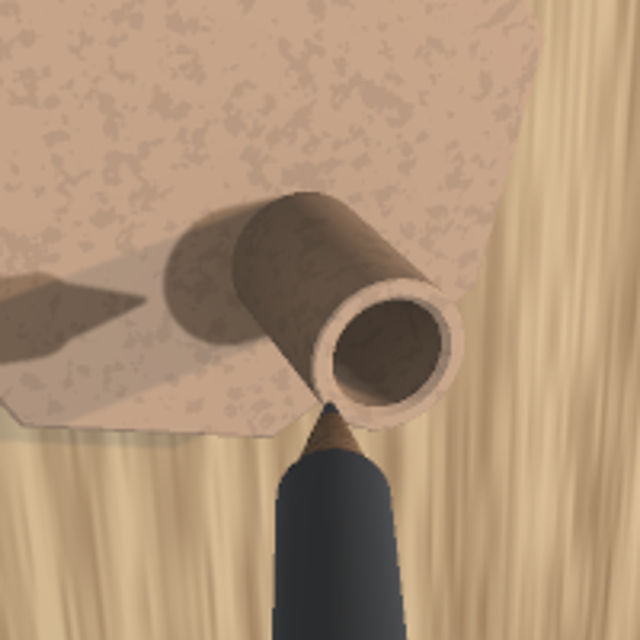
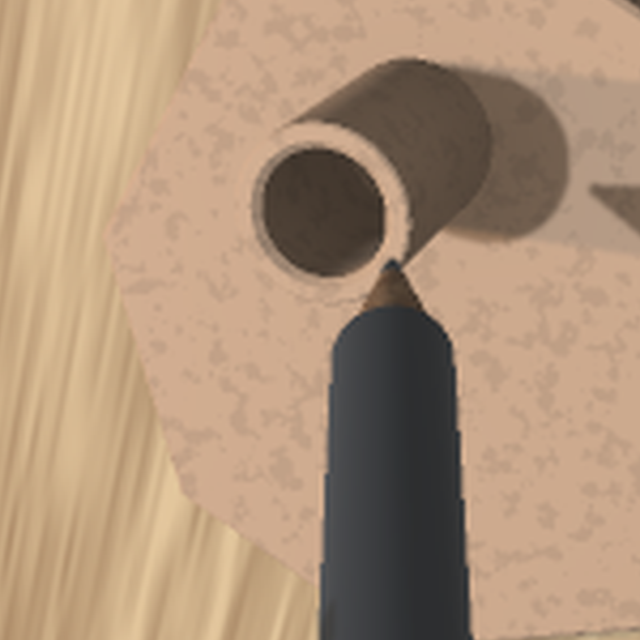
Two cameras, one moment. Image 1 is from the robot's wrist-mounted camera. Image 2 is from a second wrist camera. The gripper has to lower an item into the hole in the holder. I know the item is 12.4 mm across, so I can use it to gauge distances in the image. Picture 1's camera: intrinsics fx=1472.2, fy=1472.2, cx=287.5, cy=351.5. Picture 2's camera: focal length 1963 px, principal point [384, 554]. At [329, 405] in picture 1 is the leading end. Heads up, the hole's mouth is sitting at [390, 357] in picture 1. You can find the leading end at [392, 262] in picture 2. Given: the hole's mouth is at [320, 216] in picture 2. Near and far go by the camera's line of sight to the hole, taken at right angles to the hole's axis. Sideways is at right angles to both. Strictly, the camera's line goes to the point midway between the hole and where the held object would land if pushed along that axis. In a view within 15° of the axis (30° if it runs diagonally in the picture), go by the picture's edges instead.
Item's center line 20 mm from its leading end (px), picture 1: [333, 486]
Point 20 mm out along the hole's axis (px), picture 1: [457, 428]
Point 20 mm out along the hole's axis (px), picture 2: [255, 269]
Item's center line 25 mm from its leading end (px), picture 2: [393, 372]
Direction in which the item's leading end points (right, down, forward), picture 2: [0.00, -0.56, 0.83]
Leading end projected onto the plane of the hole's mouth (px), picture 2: [413, 242]
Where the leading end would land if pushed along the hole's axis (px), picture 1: [308, 379]
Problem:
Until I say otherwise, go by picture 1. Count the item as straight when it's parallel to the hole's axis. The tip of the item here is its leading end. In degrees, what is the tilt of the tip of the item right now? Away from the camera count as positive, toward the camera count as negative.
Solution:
+13°
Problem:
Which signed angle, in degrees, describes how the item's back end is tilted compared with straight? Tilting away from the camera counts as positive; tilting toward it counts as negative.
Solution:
-13°
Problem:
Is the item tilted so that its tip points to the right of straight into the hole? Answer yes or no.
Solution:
yes
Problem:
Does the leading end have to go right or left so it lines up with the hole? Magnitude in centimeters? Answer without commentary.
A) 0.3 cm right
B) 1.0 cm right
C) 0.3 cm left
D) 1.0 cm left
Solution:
B
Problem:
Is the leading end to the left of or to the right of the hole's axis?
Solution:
Left
